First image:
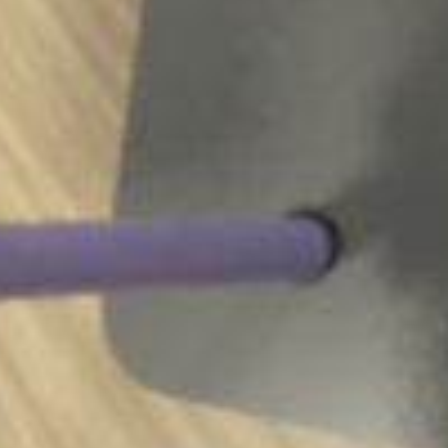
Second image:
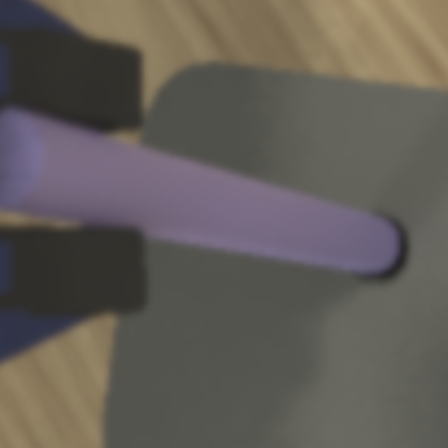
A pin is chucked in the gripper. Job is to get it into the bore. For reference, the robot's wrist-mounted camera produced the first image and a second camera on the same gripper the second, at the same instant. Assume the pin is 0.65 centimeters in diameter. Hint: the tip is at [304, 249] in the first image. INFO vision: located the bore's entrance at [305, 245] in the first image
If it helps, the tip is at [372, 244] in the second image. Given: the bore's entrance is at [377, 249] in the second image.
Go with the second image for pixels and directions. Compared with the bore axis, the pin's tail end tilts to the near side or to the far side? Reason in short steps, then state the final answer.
Tip at [372, 244]
50 mm back along its center line: [146, 192]
If it were straight, that would be at [49, 242]
The difference has a component of 87.8 px to the near side
At about 9.74 px/mm, that's 87.8 / 9.74 = 9.0 mm
Its tail end leans asin(9.0 / 50) = 10° that way, so its tip points to the far side
Final answer: Near side
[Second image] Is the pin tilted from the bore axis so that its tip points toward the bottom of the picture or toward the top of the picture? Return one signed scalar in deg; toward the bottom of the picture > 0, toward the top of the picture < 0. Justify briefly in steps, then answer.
Tip at [372, 244]
50 mm back along its center line: [146, 192]
If it were straight, that would be at [49, 242]
The difference has a component of 49.0 px toward the top of the picture
At about 12.9 px/mm, that's 49.0 / 12.9 = 3.8 mm
Its tail end leans asin(3.8 / 50) = 4° that way, so its tip points toward the bottom of the picture
Final answer: +4
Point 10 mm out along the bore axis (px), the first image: [262, 238]
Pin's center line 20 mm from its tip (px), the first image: [179, 254]
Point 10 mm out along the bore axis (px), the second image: [330, 249]
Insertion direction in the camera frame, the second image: [0.48, 0.02, 0.88]
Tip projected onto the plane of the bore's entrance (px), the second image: [375, 244]
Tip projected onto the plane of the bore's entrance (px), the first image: [307, 250]
